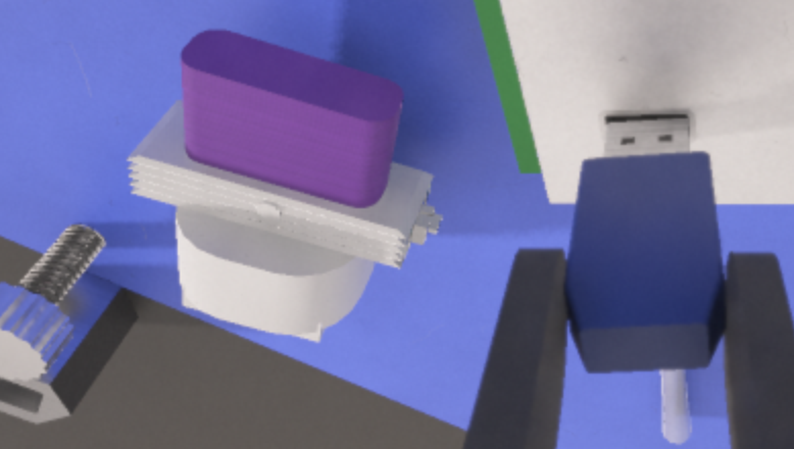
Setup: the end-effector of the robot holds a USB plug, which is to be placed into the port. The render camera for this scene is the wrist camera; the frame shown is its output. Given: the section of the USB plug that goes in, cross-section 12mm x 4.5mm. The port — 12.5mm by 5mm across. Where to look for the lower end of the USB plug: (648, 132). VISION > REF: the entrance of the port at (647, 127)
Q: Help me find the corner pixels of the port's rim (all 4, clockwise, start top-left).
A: (604, 115), (688, 113), (690, 139), (608, 140)

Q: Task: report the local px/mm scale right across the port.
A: 6.7

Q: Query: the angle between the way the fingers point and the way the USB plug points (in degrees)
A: 0 degrees

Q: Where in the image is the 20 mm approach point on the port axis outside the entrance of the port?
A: (633, 230)

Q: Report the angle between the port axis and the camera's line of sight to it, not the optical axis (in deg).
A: 42 degrees

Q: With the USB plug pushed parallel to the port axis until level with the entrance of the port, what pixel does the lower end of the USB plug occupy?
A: (648, 127)

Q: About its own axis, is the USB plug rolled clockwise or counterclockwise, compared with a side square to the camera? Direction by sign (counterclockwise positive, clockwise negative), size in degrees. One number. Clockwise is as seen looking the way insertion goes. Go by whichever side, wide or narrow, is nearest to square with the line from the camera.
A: +5

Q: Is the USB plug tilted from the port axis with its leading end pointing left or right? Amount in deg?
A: left, 3 degrees

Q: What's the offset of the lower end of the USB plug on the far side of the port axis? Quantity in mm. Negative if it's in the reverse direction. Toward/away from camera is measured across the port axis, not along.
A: 0

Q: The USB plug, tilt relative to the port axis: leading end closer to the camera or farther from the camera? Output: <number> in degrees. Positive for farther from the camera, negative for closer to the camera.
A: +12

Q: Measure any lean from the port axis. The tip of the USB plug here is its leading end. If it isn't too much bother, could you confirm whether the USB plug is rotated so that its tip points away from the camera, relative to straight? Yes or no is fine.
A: Yes

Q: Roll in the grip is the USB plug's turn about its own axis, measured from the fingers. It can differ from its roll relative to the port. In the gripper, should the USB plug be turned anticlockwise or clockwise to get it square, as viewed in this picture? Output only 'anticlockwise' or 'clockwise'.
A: clockwise

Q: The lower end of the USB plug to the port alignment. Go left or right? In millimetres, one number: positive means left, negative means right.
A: 0
